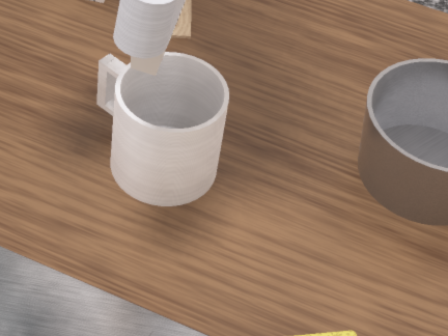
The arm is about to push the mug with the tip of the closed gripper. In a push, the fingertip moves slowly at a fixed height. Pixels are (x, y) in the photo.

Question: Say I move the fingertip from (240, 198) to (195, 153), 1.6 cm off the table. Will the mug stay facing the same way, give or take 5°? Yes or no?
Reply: No
